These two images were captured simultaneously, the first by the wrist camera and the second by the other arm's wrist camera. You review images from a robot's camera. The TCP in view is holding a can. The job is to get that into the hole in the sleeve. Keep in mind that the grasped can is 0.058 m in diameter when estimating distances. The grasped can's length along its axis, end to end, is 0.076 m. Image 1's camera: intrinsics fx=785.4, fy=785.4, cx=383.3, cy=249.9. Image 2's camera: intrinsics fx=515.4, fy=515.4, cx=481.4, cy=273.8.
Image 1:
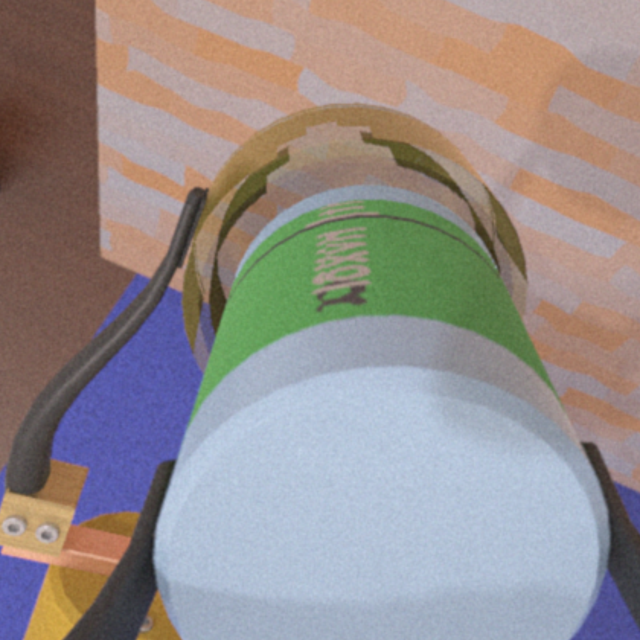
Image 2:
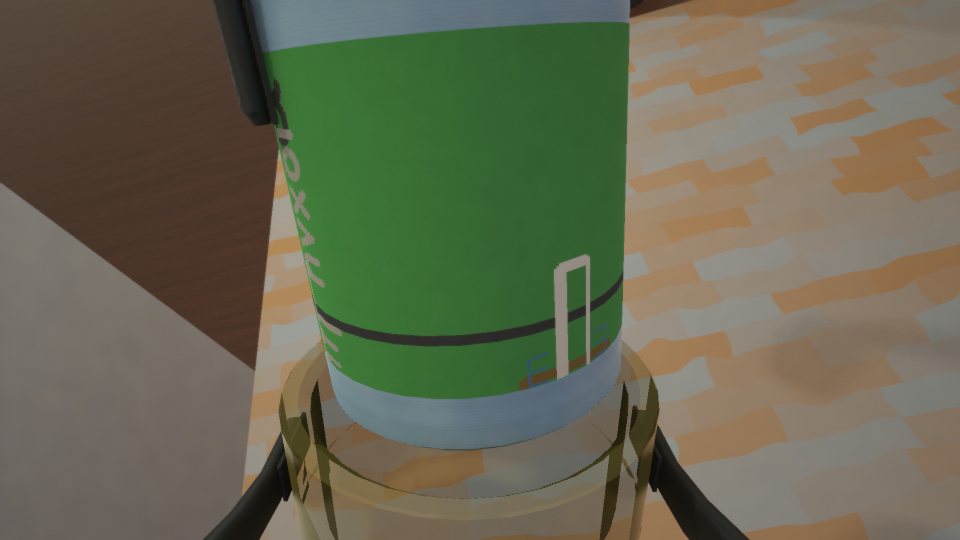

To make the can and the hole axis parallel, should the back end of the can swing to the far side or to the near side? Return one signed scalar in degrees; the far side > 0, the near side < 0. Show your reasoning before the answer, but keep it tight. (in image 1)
Leading end at (367, 311)
50 mm back along its center line: (377, 452)
If it were straight, that would be at (399, 459)
The difference has a component of 11.6 px to the near side
At about 5.14 px/mm, that's 11.6 / 5.14 = 2.3 mm
Its back end leans asin(2.3 / 50) = 3° that way, so its leading end points to the far side
Answer: 3
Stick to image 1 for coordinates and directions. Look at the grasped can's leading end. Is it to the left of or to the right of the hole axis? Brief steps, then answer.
Leading end at (367, 311), hole at (359, 307)
Gap along the axis ≈ 2.2 mm
Pushed straight in, it lands at (366, 306)
Its miss has a component of 6.8 px right
Scale that way ≈ 4.6 px/mm
Offset = 6.8 / 4.6 = 1.5 mm
Answer: Right
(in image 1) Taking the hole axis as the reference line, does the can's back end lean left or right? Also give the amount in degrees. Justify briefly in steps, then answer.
Leading end at (367, 311)
50 mm back along its center line: (377, 452)
If it were straight, that would be at (399, 459)
The difference has a component of 20.3 px left
At about 6.39 px/mm, that's 20.3 / 6.39 = 3.2 mm
Its back end leans asin(3.2 / 50) = 4° that way, so its leading end points right
Answer: 4 degrees left
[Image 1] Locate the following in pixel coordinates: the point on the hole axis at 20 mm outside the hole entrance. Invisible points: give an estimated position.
(368, 354)
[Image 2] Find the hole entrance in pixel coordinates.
(470, 371)
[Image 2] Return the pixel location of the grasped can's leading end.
(476, 360)
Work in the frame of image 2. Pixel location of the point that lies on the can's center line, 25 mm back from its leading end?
(466, 247)
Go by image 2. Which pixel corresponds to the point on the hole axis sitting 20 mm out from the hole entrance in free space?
(469, 283)
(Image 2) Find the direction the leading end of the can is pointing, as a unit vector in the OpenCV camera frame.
[0.08, 0.92, 0.37]
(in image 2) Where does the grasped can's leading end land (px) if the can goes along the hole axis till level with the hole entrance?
(476, 369)
